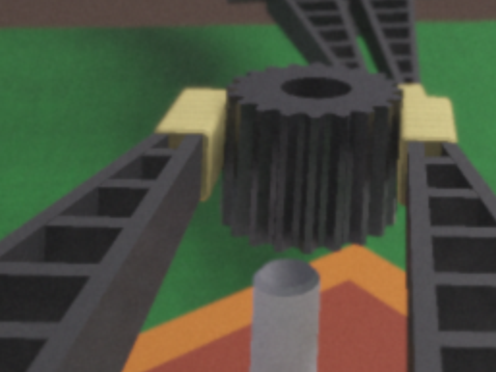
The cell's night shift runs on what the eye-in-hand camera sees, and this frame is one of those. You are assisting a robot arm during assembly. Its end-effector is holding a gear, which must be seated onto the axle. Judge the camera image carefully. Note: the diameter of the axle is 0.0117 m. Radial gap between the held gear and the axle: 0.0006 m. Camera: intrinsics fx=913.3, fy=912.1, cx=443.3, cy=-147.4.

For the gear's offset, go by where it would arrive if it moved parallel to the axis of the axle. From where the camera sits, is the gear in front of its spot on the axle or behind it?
behind

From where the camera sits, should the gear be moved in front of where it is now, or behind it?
in front
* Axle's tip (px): (287, 272)
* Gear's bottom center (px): (309, 212)

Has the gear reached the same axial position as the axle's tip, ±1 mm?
No
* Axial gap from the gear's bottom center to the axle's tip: 9.6 mm
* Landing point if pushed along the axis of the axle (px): (307, 263)
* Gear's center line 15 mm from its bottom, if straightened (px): (312, 131)
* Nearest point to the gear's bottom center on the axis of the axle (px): (289, 220)
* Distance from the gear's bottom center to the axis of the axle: 4.7 mm
